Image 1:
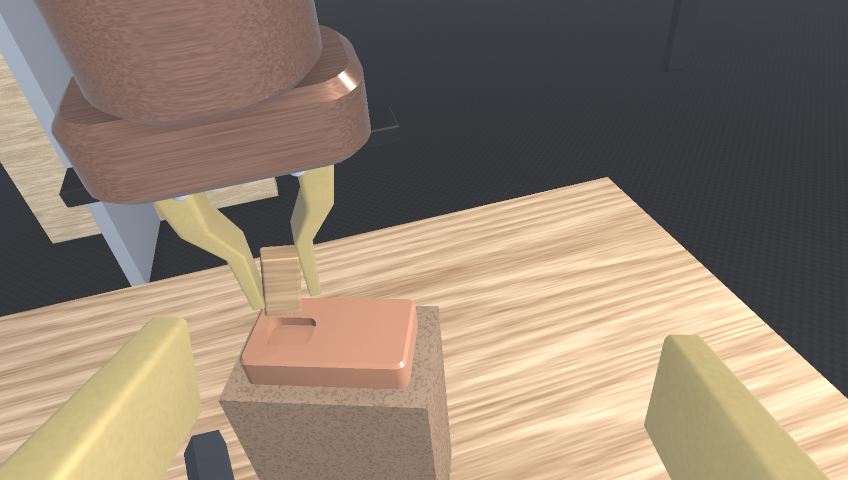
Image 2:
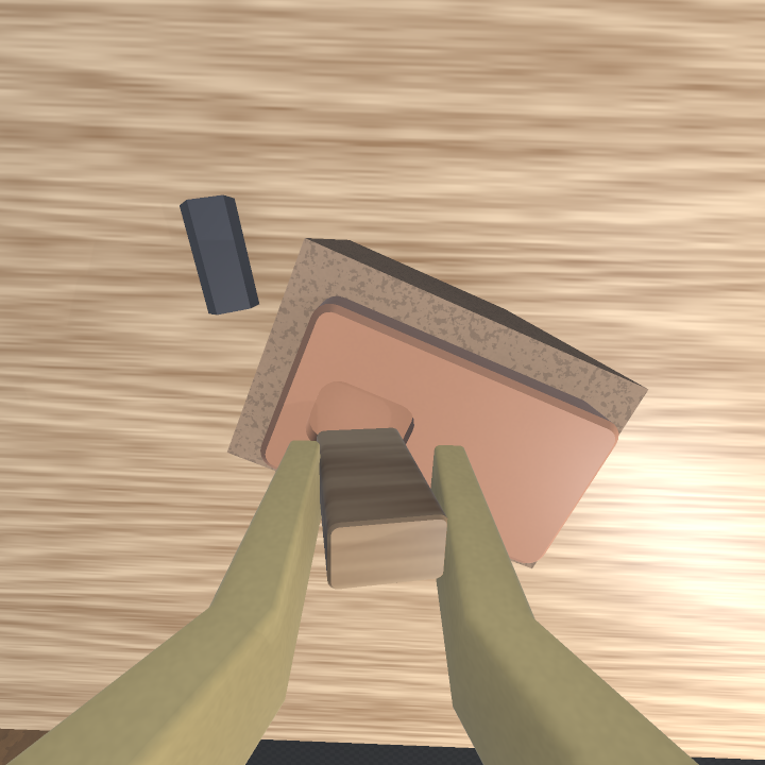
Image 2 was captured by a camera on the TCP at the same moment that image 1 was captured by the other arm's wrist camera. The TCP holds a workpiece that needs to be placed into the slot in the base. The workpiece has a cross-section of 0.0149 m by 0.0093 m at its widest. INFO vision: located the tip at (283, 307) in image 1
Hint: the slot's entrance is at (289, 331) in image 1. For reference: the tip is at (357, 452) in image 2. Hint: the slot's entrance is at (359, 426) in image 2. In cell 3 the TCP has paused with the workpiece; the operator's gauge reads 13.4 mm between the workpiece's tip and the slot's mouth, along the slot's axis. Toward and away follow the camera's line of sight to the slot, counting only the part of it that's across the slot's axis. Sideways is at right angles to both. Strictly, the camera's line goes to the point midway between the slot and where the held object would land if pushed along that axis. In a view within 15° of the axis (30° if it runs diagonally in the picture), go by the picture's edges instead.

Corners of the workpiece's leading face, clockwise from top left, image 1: (263, 302), (300, 298), (302, 313), (264, 317)
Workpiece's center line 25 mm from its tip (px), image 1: (280, 259)
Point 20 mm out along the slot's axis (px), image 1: (278, 297)
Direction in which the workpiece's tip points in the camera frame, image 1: [-0.10, 0.83, 0.55]
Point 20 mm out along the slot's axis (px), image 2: (353, 474)
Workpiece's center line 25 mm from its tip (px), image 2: (384, 537)
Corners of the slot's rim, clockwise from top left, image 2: (326, 374), (421, 413), (390, 475), (299, 439)
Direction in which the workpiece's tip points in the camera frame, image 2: [-0.17, -0.27, 0.95]
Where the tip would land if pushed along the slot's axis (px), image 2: (361, 423)
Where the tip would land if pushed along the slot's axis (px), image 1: (290, 329)
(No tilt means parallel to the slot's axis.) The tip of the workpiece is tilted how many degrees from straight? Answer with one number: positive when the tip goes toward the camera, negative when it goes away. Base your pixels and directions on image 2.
-3°
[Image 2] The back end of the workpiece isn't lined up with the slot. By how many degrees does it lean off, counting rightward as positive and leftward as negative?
+11°
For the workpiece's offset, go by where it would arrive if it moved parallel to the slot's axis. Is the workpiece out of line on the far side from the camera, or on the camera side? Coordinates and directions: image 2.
On the camera side, 0.9 mm.
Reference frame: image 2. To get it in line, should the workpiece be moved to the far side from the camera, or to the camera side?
To the far side from the camera, 0.9 mm.
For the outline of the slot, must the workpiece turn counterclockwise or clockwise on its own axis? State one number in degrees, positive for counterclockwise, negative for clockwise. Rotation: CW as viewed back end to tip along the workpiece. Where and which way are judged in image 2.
-21
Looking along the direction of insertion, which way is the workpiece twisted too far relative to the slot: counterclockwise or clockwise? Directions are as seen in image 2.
counterclockwise
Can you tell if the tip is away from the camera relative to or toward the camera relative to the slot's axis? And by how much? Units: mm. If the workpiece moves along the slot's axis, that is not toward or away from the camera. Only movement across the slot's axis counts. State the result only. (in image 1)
Away, 0.8 mm
